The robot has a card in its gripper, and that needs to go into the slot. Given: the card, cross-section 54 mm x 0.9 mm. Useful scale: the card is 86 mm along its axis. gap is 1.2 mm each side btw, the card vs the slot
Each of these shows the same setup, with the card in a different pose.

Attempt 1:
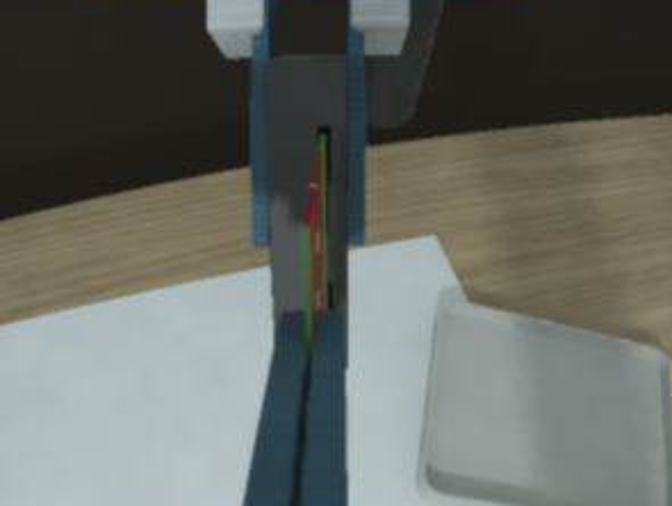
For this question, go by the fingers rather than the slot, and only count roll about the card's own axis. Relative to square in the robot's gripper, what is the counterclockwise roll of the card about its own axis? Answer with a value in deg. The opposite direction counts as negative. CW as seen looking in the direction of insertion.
0
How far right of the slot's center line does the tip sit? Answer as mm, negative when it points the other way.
0
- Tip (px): [324, 242]
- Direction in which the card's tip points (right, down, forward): [-0.03, -0.44, 0.90]

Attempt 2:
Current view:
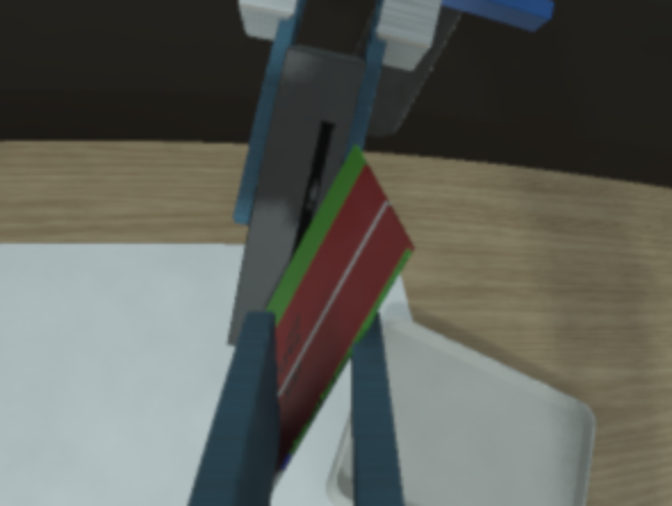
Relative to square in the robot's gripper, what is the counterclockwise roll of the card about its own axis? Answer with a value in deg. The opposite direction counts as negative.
-29
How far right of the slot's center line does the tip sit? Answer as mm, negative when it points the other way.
+1
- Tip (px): [304, 240]
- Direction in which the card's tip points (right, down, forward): [-0.09, -0.45, 0.89]

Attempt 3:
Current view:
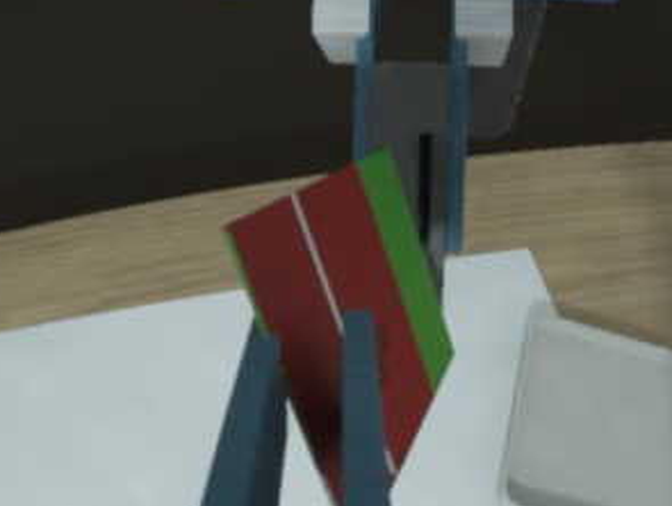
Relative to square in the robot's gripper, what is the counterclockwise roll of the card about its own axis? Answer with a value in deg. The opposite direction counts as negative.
+20
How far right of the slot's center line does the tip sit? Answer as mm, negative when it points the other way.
0
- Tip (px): [421, 253]
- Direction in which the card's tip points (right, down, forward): [0.28, -0.40, 0.87]

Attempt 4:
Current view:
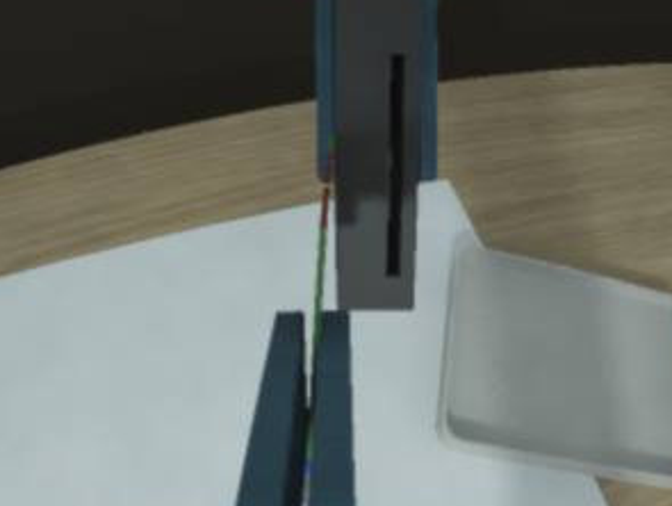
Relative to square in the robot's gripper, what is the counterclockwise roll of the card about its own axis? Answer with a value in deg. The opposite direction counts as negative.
-4
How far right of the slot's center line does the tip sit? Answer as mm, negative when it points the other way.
-20
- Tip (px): [324, 242]
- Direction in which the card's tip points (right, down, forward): [-0.03, -0.44, 0.90]

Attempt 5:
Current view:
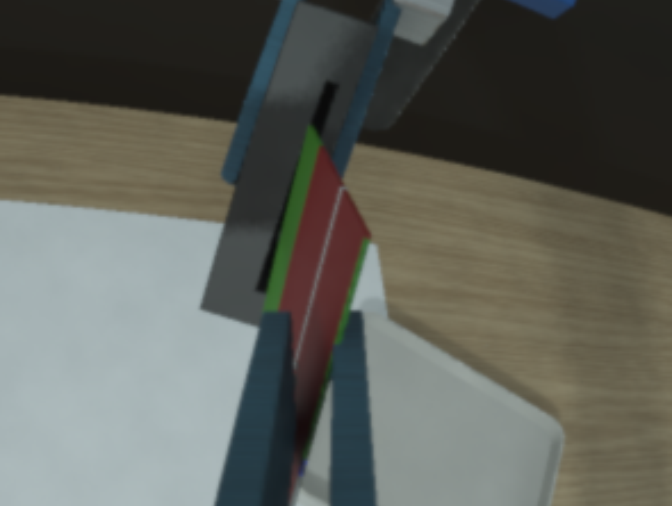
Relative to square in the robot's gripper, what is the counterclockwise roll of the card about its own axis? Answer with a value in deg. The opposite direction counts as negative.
-15
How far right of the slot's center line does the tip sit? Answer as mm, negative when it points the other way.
-3
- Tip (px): [283, 230]
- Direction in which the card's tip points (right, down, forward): [-0.15, -0.48, 0.86]

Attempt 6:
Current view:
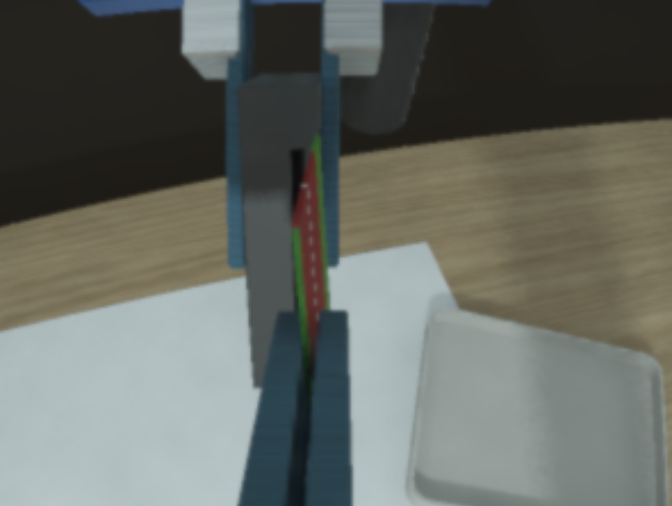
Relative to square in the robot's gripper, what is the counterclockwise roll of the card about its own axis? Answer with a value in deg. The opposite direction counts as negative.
+3
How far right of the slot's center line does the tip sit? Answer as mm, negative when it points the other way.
+6
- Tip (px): [324, 242]
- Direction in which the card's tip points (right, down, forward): [-0.03, -0.44, 0.90]

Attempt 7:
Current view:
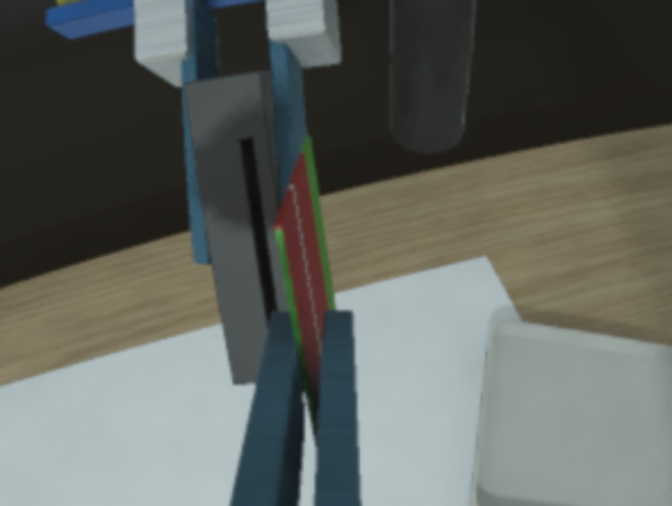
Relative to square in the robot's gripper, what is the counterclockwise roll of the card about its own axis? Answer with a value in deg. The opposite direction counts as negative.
+8
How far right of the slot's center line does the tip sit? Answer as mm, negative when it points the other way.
+17
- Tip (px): [324, 242]
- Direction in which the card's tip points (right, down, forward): [-0.03, -0.44, 0.90]

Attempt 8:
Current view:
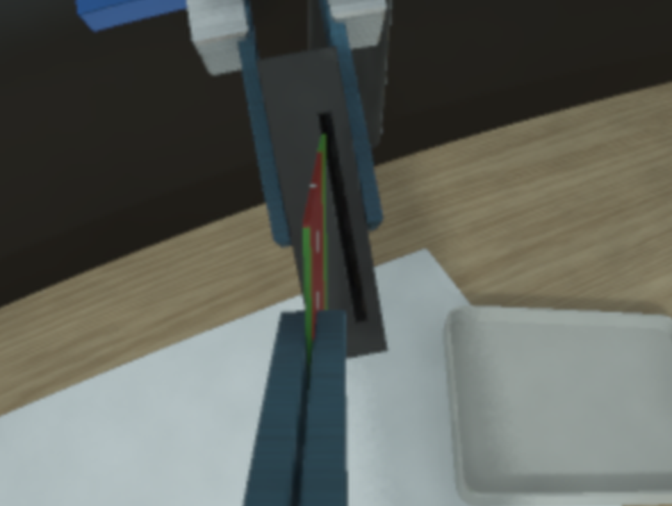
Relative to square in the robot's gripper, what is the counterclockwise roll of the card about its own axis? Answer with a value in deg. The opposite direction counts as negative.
0
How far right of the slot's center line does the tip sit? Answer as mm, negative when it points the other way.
-5
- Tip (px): [324, 242]
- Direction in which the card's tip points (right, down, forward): [-0.03, -0.44, 0.90]
